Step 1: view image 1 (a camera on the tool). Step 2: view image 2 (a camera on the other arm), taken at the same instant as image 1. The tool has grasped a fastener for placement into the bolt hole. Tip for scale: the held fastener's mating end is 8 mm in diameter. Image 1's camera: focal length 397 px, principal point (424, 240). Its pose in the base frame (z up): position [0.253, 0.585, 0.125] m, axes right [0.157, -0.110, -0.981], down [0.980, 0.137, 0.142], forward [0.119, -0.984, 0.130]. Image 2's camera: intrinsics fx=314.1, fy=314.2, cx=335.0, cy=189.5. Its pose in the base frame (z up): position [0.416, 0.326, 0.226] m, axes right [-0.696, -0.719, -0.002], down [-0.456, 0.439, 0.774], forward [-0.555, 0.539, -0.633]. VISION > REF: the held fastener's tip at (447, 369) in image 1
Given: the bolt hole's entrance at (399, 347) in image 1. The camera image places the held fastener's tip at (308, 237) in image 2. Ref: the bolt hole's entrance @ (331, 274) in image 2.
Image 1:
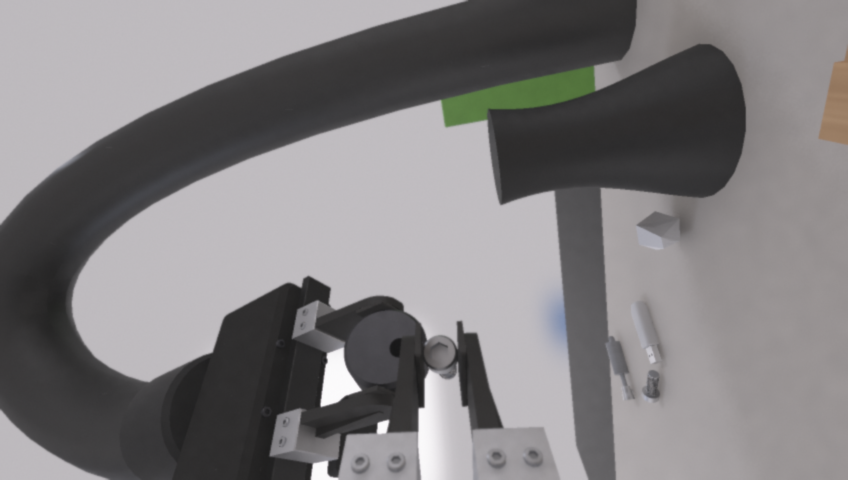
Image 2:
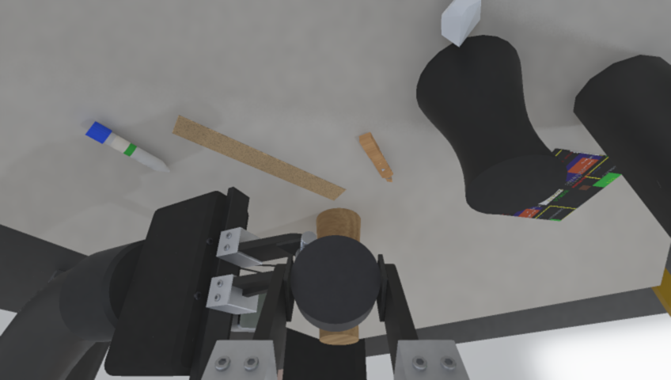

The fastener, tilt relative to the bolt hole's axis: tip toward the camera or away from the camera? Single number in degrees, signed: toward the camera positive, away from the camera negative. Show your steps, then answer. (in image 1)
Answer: If it were straight, the fastener would be seen about 21° from end-on
It's seen about 14° from end-on
Its back end leans 21 - 14 = 7° toward the camera, so its tip points away from the camera
Answer: -7
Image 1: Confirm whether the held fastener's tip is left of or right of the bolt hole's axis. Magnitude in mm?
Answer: Right, 16.8 mm
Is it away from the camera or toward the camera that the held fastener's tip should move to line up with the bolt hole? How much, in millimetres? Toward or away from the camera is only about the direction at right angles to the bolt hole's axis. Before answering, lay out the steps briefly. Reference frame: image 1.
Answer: Image 1: tip at (447, 369), bolt hole at (399, 347)
Image 2: tip at (308, 237), bolt hole at (331, 274)
Let g be the gap along the axis, d the offset away from image 1's camera, and s the offset to the right in image 1
s ≈ 16.8 mm
In image 1 it looks -15.4 mm out along the axis: 0.42 g + 0.9 d - 0.1 s = -15.4
In image 2 it looks -11.2 mm across the axis (right is positive): 0.96 d + 0.26 s = -11.2
Solving: g = 2.1 mm, d = -16.2 mm
Answer: Away, 16.2 mm
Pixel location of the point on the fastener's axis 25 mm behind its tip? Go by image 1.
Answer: (440, 353)
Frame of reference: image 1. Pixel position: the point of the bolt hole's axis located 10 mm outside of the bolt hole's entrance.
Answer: (395, 337)
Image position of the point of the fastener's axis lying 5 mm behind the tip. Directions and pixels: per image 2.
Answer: (308, 242)
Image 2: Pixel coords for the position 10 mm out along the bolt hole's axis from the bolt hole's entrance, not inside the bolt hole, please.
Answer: (332, 281)
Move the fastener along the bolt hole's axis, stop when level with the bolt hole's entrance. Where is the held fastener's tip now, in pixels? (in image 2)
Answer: (308, 235)
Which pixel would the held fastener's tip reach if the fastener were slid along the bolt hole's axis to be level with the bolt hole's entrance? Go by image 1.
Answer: (448, 371)
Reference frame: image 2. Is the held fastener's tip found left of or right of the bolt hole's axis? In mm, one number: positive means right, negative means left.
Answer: -9.3
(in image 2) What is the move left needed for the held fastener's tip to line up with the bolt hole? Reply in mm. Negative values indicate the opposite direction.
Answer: -9.3
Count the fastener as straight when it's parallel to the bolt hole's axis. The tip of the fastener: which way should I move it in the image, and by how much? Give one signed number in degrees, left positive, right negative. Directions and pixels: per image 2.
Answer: 8°
